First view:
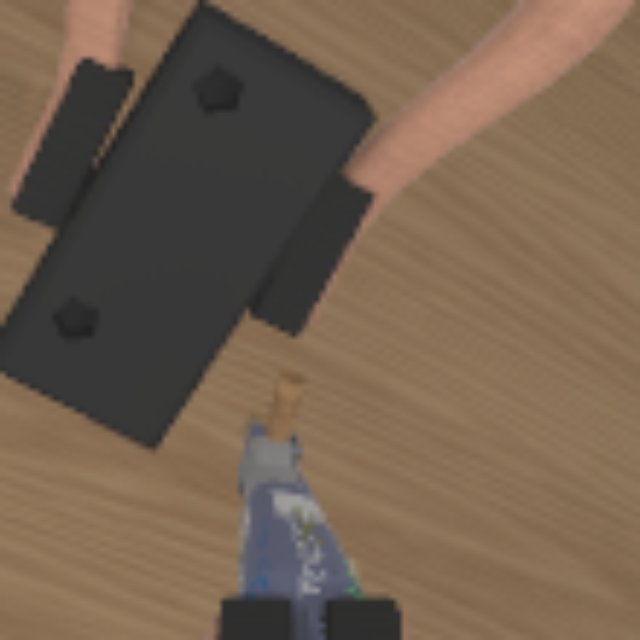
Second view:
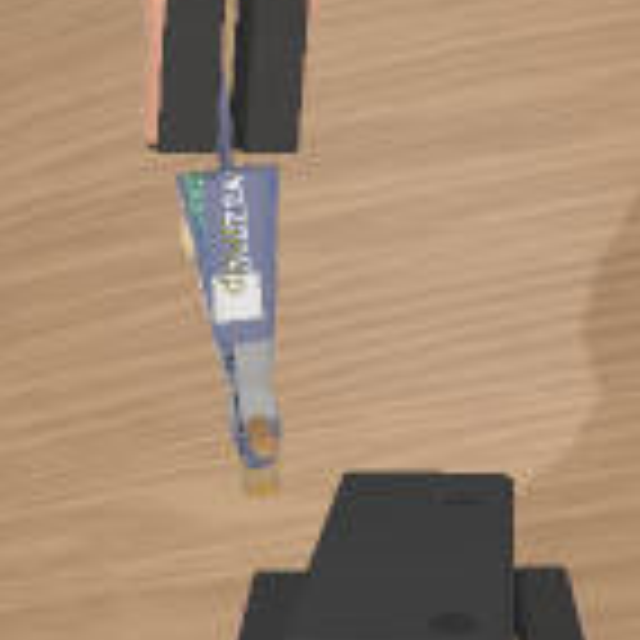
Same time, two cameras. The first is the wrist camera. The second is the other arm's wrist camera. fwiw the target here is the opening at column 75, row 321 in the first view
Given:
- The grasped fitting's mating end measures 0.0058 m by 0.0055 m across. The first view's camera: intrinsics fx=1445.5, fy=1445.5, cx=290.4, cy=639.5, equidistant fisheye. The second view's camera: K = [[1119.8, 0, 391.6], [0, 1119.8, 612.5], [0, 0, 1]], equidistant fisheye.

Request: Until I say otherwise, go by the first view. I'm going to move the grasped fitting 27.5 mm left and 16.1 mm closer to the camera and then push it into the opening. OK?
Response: Not yet. Tilt the grasped fitting's tail end 3° left and 2° closer to the camera, pivoting on its tip. Roll it 19° clockwise, as seen from its tail end. Then make that move, and slide it straight in.
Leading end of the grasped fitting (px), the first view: (261, 425)
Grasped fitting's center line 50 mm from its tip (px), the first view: (298, 618)
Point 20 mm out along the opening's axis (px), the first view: (65, 376)
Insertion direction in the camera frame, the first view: [-0.07, -0.55, 0.83]
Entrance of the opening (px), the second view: (464, 500)
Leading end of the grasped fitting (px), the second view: (262, 492)
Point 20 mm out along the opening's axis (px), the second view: (465, 375)
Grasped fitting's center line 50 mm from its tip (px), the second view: (226, 175)
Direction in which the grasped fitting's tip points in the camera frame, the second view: [0.07, 0.89, 0.45]
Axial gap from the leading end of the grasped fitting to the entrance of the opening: 0.3 mm
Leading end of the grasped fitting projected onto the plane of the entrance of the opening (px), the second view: (262, 494)
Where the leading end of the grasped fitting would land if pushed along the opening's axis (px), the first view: (261, 424)

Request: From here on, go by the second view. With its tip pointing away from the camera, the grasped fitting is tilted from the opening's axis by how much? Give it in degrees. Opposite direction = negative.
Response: -1
